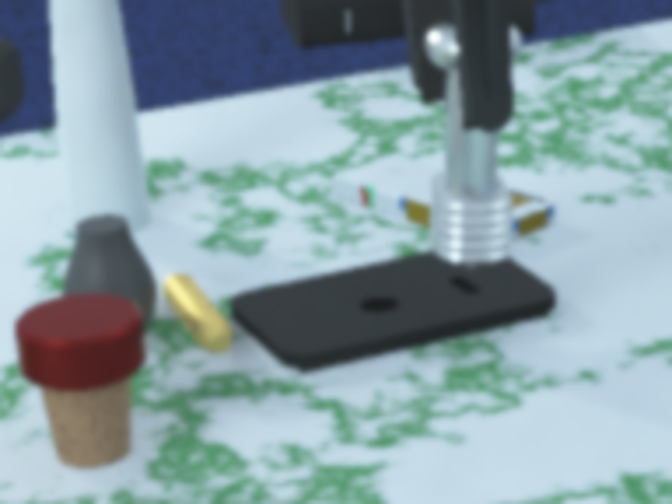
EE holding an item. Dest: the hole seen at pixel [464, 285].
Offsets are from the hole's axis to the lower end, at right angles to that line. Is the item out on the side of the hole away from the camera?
No

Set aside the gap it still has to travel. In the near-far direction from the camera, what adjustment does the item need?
Move it farther from the camera.

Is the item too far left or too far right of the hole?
right

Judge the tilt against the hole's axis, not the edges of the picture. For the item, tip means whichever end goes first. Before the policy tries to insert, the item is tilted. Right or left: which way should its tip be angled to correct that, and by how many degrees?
Right, 3 degrees

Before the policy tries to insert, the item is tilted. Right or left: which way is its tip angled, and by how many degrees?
Left, 3 degrees

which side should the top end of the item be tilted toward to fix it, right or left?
left
